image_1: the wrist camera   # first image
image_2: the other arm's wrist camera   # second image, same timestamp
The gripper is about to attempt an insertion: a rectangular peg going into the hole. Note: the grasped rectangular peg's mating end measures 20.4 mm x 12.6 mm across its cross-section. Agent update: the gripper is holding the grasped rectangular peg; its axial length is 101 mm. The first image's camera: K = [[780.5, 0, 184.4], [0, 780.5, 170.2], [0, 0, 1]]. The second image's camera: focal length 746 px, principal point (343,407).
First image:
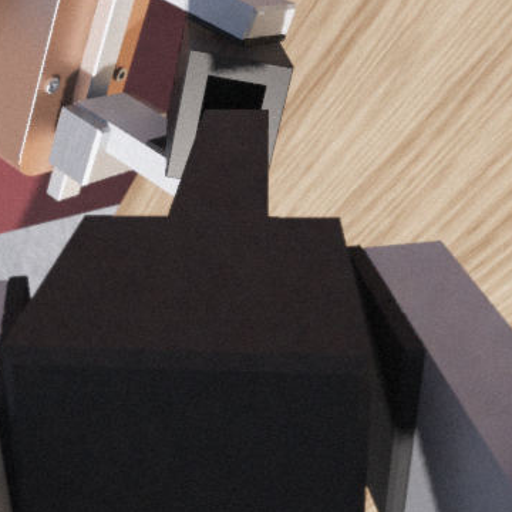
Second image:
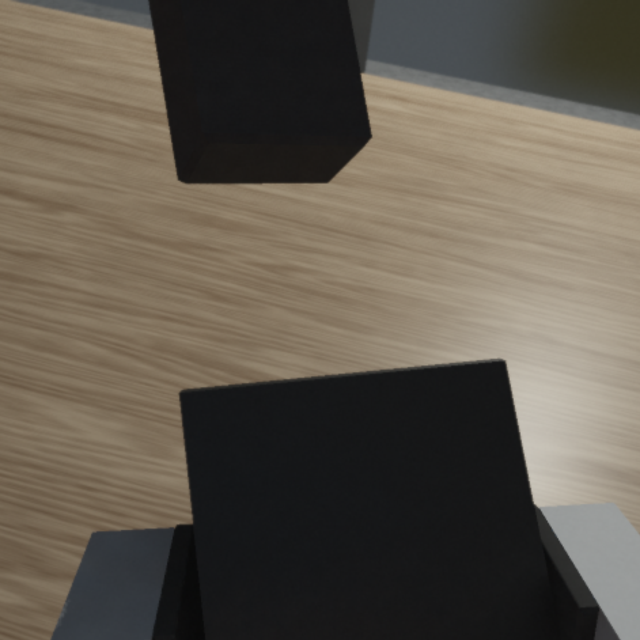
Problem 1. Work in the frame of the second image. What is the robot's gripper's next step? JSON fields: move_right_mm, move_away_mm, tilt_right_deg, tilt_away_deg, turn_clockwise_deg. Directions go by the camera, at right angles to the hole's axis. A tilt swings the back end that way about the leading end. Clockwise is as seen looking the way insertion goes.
{"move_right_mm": 2.2, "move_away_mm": 0.8, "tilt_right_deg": 1, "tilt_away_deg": 8, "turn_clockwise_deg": 12}

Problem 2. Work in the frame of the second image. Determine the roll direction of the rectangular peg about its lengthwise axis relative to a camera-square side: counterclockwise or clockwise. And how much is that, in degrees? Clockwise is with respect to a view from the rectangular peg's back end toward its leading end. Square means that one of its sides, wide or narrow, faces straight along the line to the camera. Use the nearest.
23° counterclockwise
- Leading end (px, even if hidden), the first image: (237,157)
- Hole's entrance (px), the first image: (228,123)
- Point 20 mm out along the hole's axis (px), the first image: (233,153)
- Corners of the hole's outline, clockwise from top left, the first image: (207,74), (267,85), (247,170), (190,161)
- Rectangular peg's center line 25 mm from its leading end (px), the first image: (231,199)
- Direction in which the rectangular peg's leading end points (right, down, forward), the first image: [0.10, -0.30, 0.95]
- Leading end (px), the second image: (274,165)
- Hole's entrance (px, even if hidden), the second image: (328,400)
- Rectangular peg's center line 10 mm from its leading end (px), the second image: (260,84)
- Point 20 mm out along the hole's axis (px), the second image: (303,236)
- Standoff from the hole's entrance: 29.0 mm
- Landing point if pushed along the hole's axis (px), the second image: (308,402)
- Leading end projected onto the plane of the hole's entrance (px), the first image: (228,114)
